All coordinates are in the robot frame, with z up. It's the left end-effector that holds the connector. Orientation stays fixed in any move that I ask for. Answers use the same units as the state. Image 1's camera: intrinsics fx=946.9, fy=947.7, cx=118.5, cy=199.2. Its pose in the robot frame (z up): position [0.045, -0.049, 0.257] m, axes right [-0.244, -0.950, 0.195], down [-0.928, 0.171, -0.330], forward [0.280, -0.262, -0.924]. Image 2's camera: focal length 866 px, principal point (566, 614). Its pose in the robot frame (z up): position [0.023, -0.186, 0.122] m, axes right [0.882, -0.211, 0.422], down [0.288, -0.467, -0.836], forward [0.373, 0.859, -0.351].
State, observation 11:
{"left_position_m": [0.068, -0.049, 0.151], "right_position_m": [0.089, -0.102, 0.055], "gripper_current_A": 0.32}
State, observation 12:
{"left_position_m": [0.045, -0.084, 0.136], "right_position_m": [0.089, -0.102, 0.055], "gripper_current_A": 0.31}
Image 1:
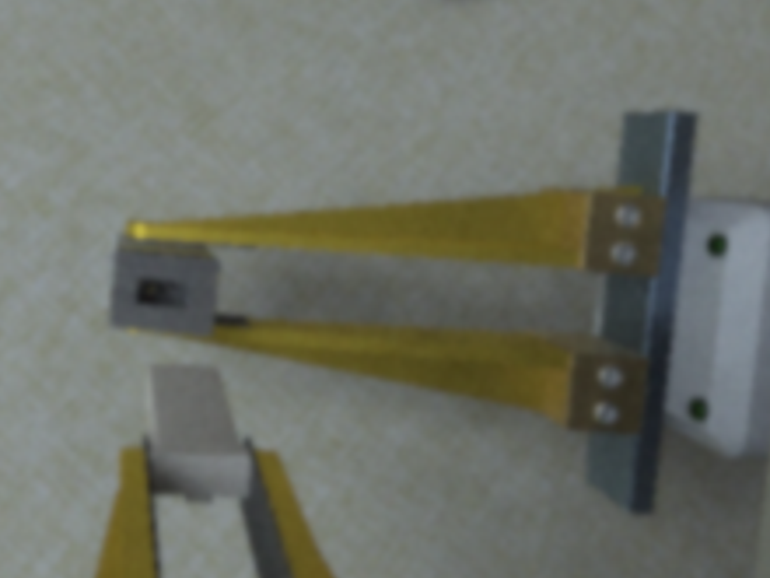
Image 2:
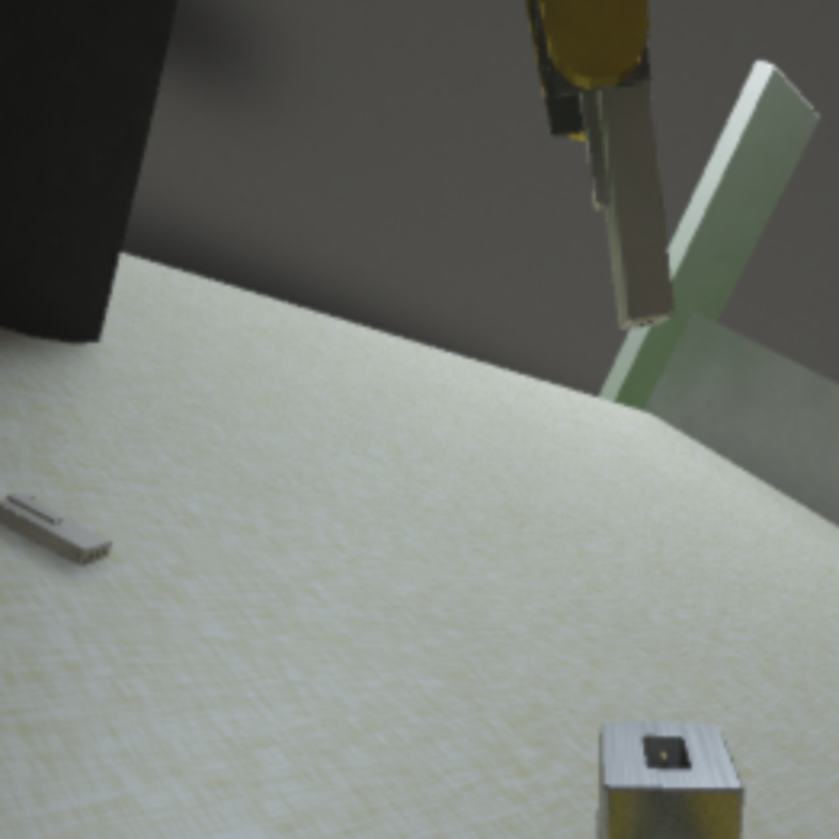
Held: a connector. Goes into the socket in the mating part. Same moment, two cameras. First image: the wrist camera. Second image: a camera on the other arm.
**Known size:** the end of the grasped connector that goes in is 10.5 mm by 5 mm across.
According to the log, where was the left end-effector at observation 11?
[0.068, -0.049, 0.151]
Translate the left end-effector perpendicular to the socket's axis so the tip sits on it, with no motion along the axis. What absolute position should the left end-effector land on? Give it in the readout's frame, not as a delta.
[0.048, -0.085, 0.138]
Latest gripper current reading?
0.31 A
